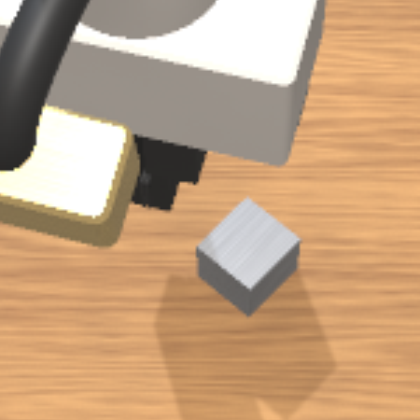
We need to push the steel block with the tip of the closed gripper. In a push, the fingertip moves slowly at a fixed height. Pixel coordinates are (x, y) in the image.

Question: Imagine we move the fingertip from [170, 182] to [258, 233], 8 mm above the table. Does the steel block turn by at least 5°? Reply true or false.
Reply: true
